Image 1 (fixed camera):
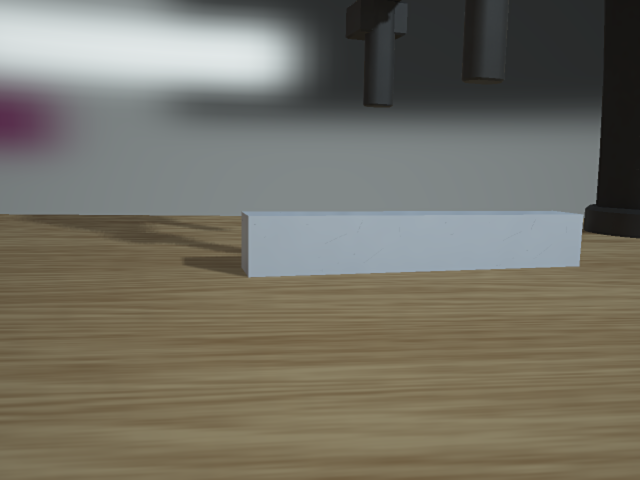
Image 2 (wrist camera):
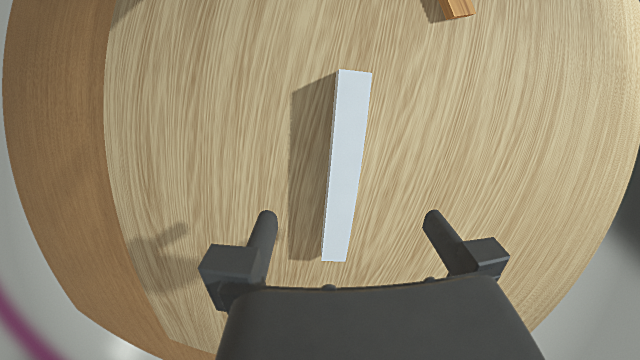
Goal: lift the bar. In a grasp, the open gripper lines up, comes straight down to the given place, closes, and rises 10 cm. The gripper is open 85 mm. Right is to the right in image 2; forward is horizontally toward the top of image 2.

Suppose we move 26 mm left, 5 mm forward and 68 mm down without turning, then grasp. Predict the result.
It slips out as the fingers close.

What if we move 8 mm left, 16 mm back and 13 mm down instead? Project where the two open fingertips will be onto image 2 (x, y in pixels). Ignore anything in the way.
(270, 231) and (399, 230)

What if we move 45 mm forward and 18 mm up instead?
(262, 153) and (455, 157)
